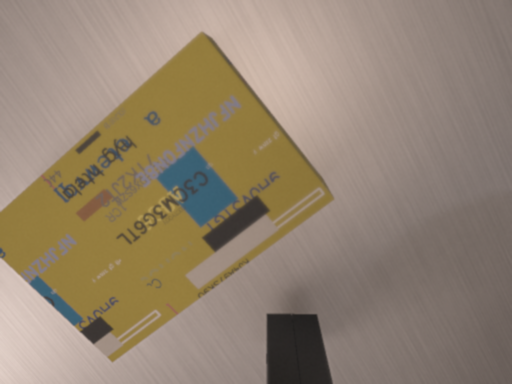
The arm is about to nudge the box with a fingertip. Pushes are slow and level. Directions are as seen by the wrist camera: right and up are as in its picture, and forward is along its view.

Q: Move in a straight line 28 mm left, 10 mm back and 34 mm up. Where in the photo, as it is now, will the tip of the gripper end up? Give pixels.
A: (197, 232)

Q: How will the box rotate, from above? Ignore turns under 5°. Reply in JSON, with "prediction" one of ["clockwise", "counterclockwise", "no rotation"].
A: {"prediction": "no rotation"}

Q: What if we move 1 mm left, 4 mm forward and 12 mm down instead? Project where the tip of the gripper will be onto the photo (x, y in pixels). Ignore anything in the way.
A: (286, 367)

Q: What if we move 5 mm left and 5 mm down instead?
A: (274, 352)
